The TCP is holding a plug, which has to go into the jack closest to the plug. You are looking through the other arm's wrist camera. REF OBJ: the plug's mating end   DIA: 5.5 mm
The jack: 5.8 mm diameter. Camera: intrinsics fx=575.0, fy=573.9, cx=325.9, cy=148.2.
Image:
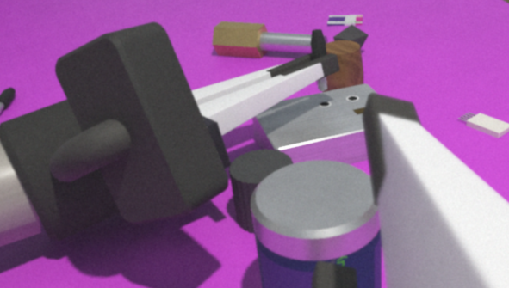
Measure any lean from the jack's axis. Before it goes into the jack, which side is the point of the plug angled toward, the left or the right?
It's angled toward the right.
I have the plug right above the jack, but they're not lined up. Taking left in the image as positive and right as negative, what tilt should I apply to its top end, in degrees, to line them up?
-2°
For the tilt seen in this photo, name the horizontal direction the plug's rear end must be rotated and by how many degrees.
Right, 2°
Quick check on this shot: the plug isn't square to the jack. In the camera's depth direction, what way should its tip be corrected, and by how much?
Away from the camera, 6°
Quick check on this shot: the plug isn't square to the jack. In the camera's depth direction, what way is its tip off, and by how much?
Toward the camera, 6°
